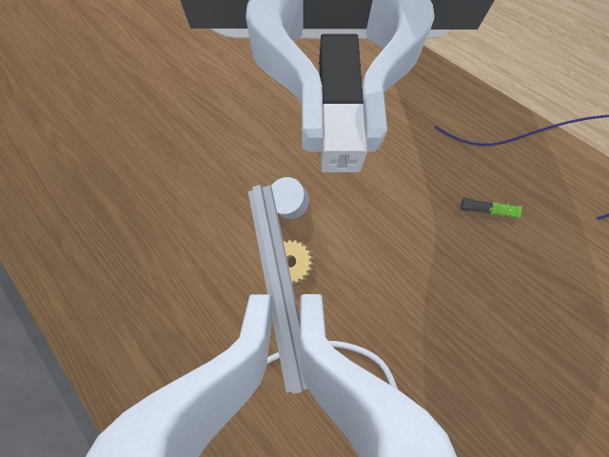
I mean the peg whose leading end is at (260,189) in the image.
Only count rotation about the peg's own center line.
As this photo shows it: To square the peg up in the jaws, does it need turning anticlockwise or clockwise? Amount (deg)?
12 degrees clockwise
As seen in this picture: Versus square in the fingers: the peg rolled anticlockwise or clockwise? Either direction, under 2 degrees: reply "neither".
anticlockwise
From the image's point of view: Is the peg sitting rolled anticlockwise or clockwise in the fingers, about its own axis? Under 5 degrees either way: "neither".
anticlockwise
